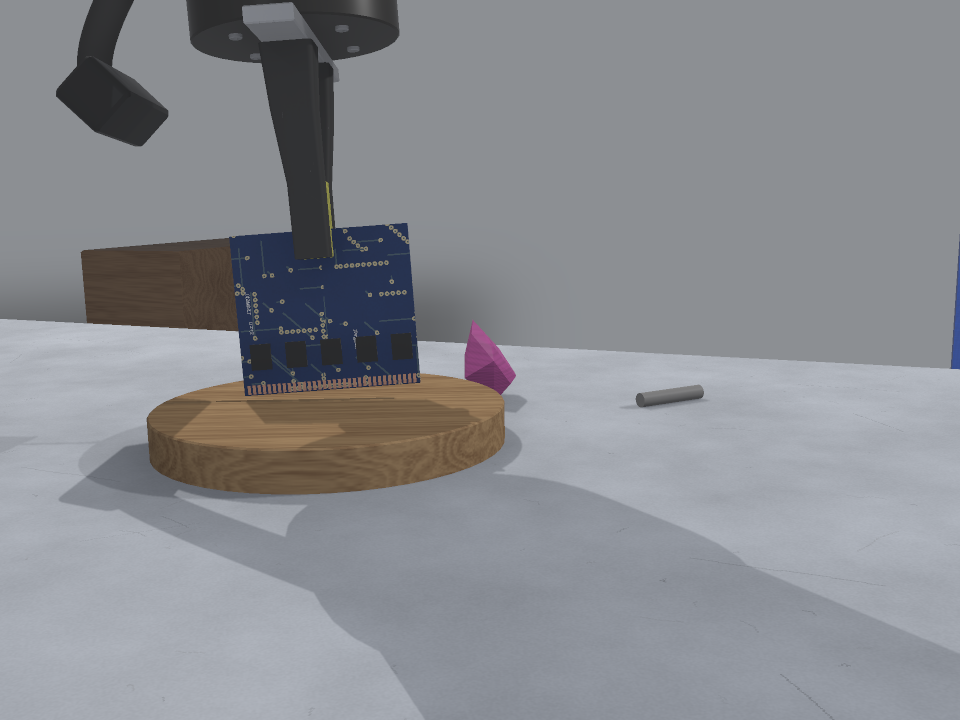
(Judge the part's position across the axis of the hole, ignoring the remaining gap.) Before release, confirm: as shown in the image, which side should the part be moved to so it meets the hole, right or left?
Left
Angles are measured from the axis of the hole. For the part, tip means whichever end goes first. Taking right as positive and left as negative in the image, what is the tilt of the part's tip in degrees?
3°
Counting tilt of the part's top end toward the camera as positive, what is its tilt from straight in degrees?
-5°
